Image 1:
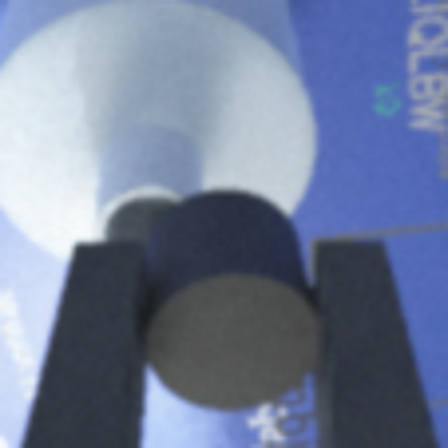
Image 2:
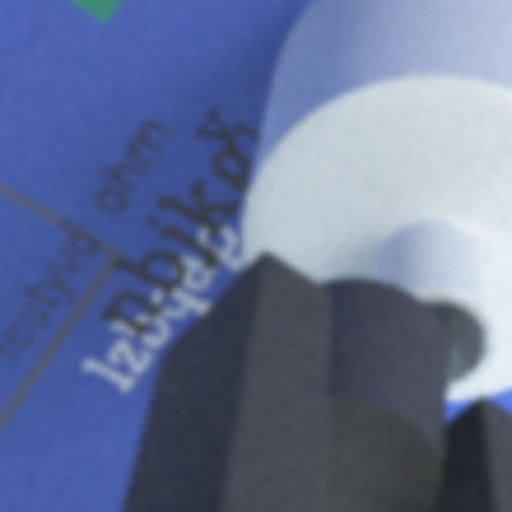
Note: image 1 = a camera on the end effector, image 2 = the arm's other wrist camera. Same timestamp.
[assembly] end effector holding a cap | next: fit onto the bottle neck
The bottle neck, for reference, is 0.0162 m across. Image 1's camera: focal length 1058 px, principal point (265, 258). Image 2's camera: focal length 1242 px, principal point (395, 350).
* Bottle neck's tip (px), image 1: (151, 233)
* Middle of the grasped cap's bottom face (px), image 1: (223, 254)
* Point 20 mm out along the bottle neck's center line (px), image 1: (151, 329)
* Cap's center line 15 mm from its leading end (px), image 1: (231, 321)
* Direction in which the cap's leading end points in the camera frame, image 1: [-0.10, -0.56, 0.82]
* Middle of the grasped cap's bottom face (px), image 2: (359, 348)
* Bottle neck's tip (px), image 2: (433, 343)
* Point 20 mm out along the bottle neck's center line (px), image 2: (435, 451)
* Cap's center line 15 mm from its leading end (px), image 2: (345, 438)
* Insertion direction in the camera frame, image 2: [0.02, -0.60, 0.80]
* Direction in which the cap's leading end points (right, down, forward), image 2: [0.08, -0.64, 0.76]
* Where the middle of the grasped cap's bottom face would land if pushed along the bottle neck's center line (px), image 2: (362, 310)
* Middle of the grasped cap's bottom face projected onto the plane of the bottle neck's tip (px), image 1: (220, 219)
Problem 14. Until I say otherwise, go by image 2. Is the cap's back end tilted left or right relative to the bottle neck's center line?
Left
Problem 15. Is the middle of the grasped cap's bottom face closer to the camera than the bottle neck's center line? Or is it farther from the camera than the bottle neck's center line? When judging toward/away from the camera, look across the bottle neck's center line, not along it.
Closer
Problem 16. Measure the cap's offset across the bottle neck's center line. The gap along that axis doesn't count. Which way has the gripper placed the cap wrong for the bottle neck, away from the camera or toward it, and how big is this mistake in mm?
Toward the camera, 4.8 mm.
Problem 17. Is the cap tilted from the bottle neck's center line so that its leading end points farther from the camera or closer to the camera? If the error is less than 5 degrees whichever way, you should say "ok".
ok
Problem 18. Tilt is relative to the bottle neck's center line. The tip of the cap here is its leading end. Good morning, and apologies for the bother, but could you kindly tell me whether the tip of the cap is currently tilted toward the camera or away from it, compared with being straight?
Toward
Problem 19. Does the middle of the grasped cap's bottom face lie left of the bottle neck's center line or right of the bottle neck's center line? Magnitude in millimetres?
Left, 8.8 mm
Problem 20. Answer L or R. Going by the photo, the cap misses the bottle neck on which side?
L
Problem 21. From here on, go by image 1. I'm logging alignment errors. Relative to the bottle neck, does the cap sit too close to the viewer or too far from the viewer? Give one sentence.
It sits too close to the viewer.
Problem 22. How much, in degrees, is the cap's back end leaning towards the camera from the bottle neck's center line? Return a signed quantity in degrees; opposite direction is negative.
+5.1
